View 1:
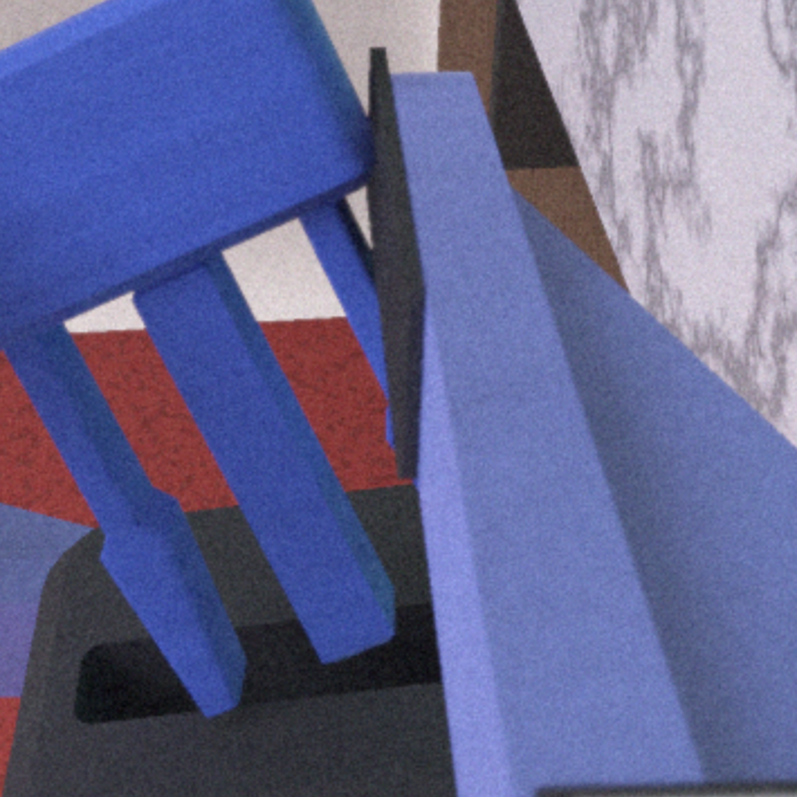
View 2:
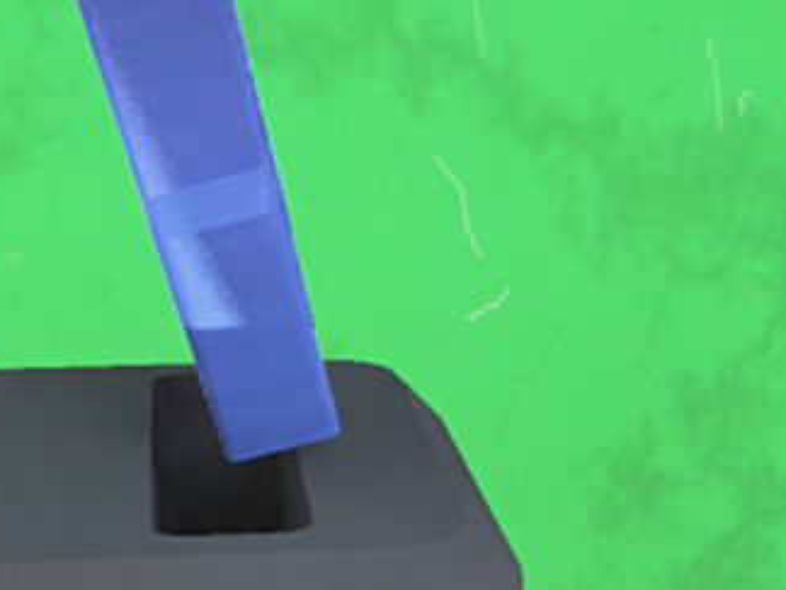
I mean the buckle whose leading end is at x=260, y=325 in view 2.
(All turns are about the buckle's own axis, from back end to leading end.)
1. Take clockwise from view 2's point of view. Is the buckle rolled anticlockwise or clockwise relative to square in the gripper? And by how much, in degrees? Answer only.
4 degrees clockwise

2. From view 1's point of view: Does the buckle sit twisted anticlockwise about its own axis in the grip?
no
